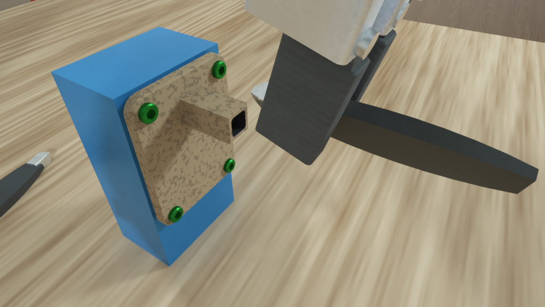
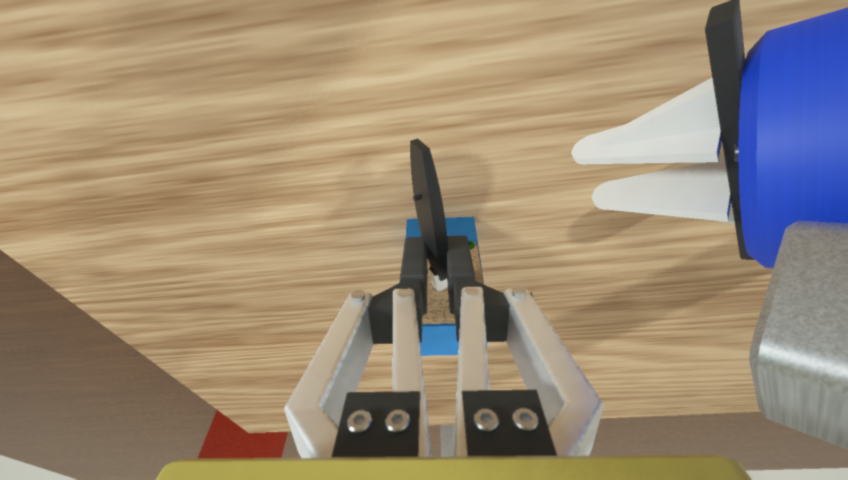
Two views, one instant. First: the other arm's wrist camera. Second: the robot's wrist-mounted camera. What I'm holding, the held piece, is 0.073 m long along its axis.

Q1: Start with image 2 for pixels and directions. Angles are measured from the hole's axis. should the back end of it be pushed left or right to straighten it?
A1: right
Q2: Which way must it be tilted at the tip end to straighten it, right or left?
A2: left
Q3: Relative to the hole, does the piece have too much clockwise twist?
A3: No.
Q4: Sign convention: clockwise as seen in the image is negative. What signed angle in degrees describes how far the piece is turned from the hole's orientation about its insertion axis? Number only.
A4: 26
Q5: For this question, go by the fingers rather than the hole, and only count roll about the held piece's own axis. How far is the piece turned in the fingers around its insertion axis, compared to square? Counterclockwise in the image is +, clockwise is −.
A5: 26°
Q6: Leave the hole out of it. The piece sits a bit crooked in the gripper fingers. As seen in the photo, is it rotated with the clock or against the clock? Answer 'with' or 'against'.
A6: against
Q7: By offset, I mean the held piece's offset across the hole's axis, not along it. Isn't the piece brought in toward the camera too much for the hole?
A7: Yes
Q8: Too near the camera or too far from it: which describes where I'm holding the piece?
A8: Too near the camera.
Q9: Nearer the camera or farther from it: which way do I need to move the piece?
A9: Farther from it.
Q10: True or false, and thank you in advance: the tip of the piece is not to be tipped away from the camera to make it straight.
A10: False
